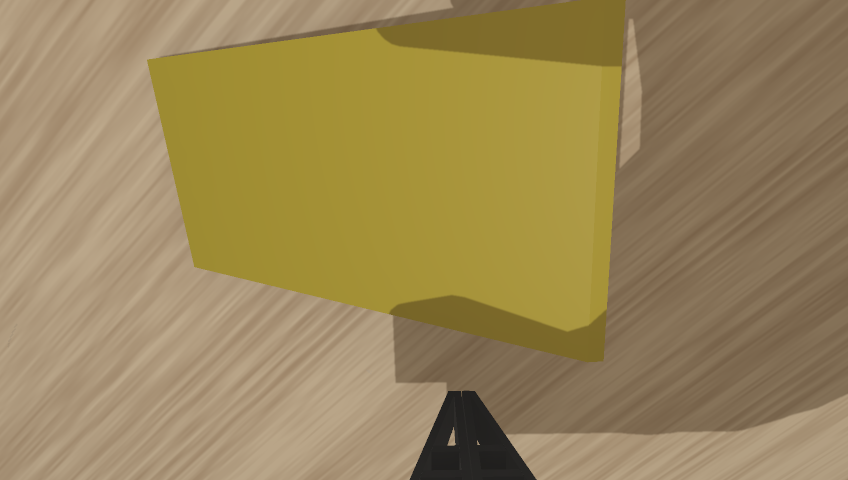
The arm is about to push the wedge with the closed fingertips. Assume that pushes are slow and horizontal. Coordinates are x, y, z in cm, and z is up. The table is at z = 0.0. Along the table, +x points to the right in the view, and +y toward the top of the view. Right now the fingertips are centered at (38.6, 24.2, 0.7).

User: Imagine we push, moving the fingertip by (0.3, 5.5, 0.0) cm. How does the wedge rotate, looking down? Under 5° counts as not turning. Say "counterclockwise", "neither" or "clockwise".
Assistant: counterclockwise
